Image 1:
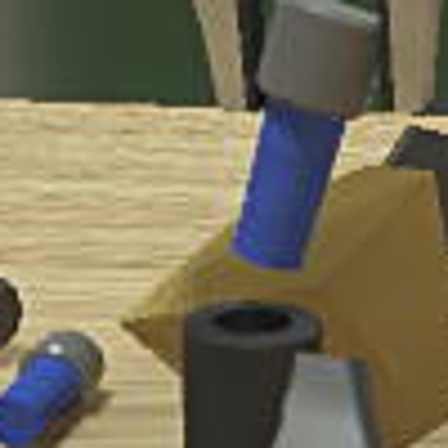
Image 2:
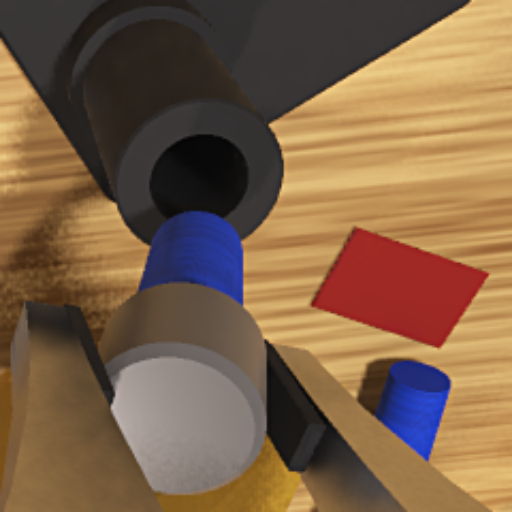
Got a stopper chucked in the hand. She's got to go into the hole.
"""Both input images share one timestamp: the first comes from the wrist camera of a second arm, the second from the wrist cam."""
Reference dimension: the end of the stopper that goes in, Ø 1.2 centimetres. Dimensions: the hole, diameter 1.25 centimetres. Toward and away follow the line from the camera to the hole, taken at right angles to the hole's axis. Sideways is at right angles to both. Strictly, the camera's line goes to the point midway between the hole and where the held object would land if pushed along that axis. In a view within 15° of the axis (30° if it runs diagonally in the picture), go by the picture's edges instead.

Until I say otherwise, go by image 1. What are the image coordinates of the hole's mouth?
[253, 321]
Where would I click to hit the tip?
[267, 256]
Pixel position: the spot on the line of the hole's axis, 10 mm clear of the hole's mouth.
[253, 257]
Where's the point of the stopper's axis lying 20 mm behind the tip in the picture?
[301, 131]
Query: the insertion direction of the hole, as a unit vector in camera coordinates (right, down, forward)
[-0.05, 0.93, 0.37]
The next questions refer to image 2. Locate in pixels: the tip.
[196, 253]
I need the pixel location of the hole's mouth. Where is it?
[199, 181]
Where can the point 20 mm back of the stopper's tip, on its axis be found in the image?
[185, 331]
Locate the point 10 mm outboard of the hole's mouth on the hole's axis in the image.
[215, 213]
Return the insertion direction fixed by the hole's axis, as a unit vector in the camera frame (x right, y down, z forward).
[-0.02, -0.49, 0.87]
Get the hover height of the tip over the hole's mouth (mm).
9
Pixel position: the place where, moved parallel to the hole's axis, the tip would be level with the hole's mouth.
[183, 224]
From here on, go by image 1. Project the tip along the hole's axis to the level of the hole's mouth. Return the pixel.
[266, 309]
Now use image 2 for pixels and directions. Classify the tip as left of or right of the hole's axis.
Left
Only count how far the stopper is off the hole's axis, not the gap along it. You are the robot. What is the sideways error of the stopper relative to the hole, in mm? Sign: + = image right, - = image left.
-4 mm
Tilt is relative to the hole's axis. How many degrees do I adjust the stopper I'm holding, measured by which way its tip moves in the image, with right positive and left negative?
-12°
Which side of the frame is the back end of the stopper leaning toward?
Left
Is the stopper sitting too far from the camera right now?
Yes
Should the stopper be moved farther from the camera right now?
No
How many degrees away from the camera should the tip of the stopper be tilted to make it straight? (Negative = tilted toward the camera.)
-8°
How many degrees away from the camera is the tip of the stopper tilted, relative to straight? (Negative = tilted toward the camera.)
8°
